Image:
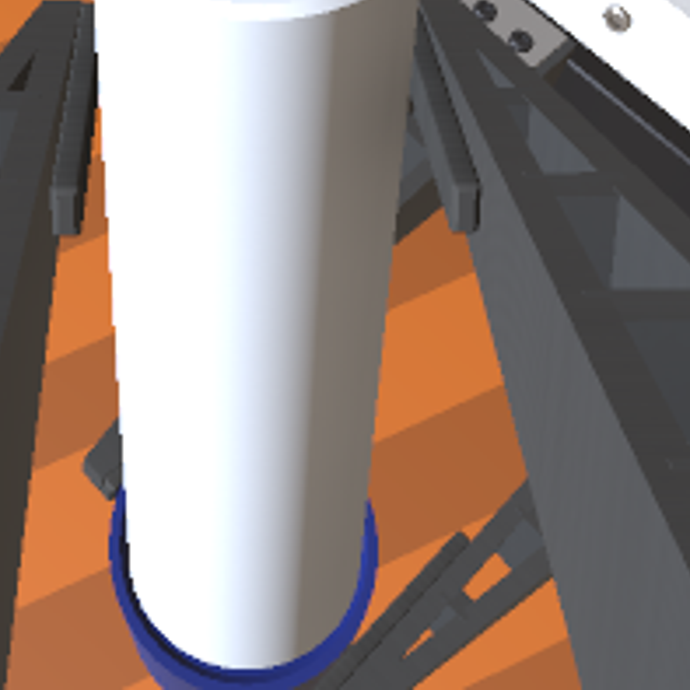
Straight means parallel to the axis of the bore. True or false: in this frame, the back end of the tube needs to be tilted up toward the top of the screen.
False

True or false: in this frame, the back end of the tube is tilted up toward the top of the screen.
True

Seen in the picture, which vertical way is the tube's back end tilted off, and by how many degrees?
Up, 19°

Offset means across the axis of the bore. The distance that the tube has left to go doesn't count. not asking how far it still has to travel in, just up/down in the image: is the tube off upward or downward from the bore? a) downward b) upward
a

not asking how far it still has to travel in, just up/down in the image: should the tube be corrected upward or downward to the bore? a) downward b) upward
b

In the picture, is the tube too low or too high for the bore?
It's too low in the picture.
